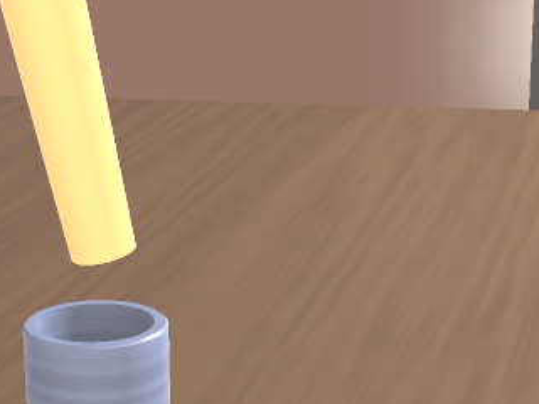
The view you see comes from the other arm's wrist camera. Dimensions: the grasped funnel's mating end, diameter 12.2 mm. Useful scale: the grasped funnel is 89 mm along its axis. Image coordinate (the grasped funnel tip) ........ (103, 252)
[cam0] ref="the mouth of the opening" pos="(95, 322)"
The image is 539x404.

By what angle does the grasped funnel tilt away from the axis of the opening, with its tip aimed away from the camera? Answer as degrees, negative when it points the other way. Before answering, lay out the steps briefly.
If it were straight, the grasped funnel would be seen about 74° from end-on
It's seen about 71° from end-on
Its top leans 74 - 71 = 3° closer to the camera, so its tip points farther from the camera
Answer: 3

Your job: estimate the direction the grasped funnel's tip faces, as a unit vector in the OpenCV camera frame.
[0.24, 0.92, 0.30]

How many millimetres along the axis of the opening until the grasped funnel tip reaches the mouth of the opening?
11.4 mm

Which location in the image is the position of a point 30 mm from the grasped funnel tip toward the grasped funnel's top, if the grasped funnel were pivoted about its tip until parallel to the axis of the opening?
(96, 51)

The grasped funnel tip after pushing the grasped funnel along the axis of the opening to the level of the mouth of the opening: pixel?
(106, 325)

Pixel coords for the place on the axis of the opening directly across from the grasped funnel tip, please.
(92, 250)
